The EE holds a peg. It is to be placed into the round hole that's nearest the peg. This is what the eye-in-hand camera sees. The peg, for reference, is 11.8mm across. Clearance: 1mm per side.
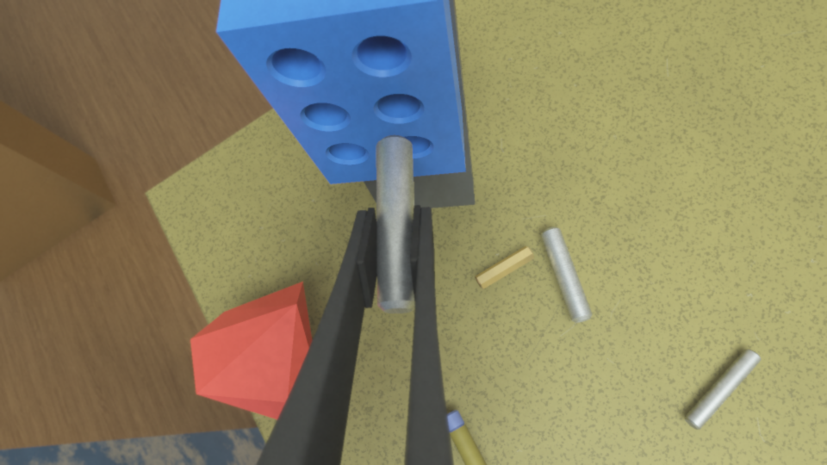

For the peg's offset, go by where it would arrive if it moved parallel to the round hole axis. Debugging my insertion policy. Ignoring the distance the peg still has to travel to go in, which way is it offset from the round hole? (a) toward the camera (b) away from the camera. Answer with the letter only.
b
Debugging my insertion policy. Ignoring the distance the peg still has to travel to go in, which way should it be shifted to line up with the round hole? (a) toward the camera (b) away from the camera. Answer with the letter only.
a
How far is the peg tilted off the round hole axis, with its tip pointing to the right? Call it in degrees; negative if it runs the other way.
-1
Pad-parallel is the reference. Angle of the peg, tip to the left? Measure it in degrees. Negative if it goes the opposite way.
1
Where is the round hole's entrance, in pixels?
(399, 109)
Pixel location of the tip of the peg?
(394, 141)
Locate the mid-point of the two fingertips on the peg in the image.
(397, 228)
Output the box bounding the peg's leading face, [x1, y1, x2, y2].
[381, 134, 406, 148]
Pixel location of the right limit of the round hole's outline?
(420, 109)
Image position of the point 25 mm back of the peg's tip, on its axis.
(395, 212)
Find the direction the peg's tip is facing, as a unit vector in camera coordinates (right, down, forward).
[-0.03, -0.94, 0.34]
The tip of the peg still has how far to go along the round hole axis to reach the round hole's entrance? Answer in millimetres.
9.3 mm
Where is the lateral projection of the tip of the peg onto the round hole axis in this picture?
(399, 134)
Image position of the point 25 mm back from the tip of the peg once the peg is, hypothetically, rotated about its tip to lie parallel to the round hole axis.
(394, 212)
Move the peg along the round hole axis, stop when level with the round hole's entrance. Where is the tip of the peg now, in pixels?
(394, 117)
